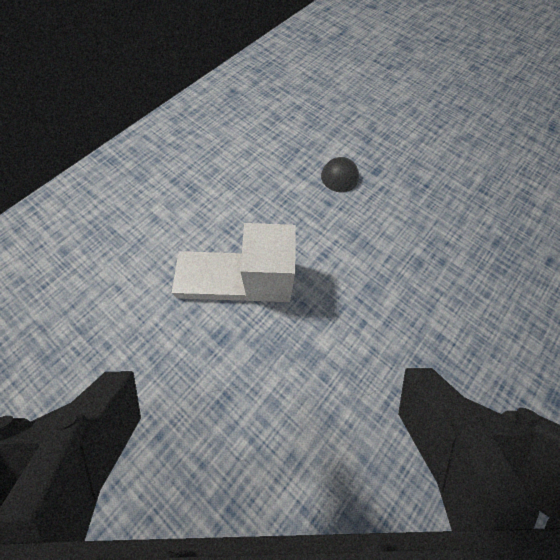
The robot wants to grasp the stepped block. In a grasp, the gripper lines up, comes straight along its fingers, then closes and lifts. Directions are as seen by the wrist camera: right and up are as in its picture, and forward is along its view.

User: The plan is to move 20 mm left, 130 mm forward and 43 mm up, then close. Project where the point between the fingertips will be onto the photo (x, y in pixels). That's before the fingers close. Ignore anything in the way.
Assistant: [250, 273]

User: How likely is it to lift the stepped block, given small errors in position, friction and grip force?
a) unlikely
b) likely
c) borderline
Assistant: b

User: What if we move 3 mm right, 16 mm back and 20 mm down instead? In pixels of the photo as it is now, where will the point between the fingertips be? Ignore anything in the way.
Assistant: [281, 483]

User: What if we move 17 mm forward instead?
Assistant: [272, 379]

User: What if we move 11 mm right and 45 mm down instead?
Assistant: [303, 528]

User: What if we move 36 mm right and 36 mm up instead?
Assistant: [377, 286]

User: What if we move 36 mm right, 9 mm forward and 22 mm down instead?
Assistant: [369, 445]

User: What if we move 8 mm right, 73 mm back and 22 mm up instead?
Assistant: [327, 444]

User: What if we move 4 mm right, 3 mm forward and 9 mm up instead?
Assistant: [282, 364]

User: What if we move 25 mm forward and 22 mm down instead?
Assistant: [272, 425]
